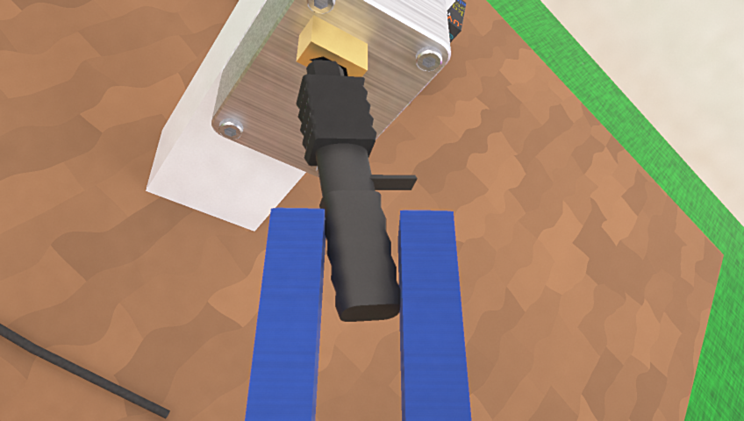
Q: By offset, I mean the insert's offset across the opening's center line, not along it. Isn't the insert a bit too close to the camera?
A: Yes
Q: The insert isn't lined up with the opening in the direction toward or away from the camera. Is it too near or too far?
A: Too near
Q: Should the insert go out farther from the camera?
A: Yes
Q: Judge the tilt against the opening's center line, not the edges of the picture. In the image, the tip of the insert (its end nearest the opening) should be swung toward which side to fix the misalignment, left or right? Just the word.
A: right
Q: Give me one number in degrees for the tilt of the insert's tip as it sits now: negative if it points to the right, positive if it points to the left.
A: +11°
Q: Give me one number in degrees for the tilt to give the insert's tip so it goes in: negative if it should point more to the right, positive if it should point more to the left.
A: -11°
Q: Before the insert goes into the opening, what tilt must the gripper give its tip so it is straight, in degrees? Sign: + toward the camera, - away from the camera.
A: -7°
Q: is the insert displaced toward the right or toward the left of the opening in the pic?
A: toward the left
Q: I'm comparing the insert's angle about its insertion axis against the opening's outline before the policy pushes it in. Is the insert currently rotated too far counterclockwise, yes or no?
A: Yes.
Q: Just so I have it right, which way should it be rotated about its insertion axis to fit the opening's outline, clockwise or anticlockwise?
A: Clockwise
